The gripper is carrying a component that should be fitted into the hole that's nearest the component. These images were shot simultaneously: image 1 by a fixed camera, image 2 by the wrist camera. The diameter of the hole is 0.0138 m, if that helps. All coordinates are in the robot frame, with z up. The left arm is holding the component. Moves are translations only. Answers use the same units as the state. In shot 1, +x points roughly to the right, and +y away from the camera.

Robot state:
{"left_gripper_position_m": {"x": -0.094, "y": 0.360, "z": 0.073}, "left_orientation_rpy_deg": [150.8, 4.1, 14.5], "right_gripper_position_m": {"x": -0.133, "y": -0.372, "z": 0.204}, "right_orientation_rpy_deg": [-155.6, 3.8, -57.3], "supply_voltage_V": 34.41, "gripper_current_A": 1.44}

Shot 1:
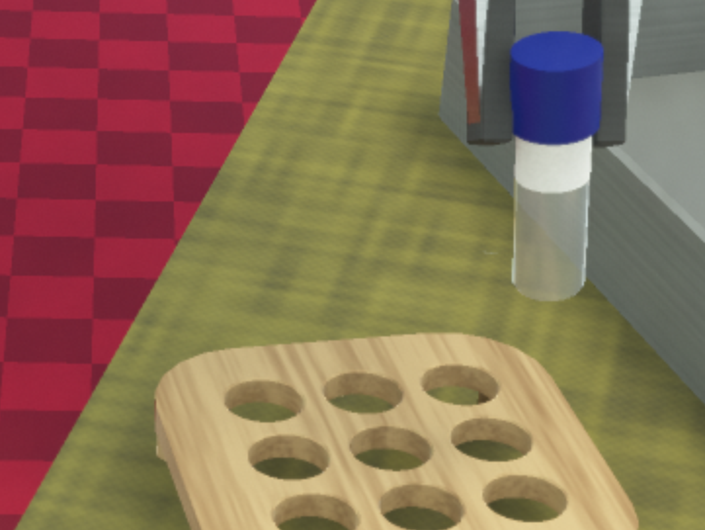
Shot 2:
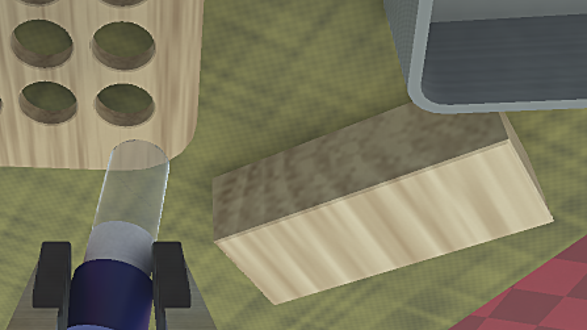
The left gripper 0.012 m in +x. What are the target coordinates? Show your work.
Now at {"x": -0.094, "y": 0.360, "z": 0.073}
Move by {"x": 0.012, "y": 0.000, "z": 0.000}
x: -0.094 + 0.012 = -0.082
y: 0.360 + 0.000 = 0.360
z: 0.073 + 0.000 = 0.073
Answer: {"x": -0.082, "y": 0.360, "z": 0.073}
